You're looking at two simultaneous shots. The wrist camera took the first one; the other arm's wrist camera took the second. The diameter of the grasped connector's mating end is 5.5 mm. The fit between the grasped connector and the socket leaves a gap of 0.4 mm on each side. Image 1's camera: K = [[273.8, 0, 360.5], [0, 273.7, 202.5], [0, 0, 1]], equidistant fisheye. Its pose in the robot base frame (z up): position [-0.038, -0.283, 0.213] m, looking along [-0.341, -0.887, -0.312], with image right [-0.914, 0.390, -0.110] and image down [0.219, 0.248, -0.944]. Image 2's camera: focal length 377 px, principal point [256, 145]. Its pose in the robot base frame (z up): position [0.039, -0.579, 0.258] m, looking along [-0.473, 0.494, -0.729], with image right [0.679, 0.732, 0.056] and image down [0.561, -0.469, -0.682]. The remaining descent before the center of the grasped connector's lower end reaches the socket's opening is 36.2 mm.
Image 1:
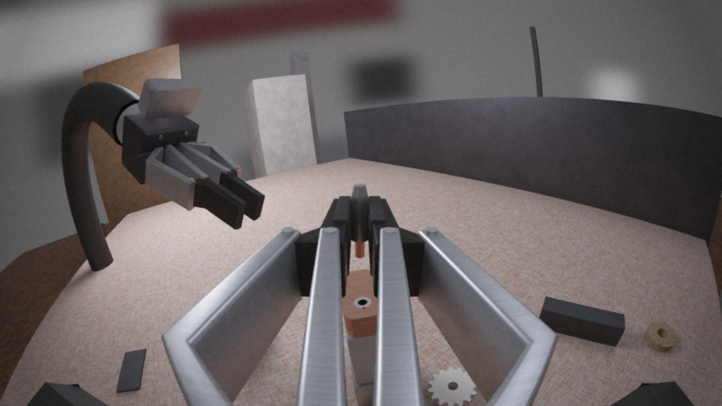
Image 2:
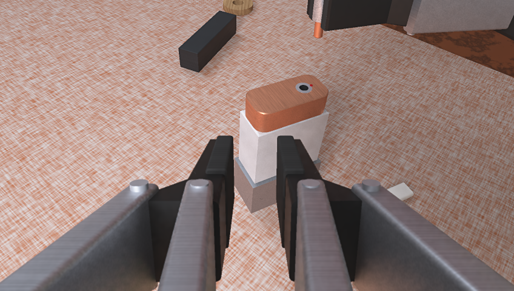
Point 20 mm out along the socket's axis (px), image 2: [308, 62]
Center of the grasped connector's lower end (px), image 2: [317, 37]
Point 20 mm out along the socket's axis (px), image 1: [358, 276]

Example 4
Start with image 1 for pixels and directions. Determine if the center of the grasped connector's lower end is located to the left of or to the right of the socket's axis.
Right
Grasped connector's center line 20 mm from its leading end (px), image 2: [321, 4]
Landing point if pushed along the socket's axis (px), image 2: [308, 84]

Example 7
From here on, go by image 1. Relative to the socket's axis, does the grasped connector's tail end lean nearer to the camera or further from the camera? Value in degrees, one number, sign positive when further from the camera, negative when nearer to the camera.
0
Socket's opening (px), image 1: [362, 302]

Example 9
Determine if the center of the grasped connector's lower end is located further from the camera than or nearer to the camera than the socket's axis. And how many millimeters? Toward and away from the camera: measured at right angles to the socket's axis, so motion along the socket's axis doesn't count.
Nearer, 4.8 mm

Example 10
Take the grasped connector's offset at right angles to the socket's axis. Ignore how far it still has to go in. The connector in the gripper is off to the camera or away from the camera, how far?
To the camera, 4.8 mm.
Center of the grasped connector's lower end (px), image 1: [359, 256]
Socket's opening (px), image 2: [303, 87]
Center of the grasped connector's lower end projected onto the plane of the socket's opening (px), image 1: [366, 306]
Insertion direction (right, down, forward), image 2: [-0.06, 0.68, 0.73]

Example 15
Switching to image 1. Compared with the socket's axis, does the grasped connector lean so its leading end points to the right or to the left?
Left

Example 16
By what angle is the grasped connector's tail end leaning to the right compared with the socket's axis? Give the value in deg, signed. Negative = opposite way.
6
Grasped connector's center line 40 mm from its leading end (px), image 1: [359, 186]
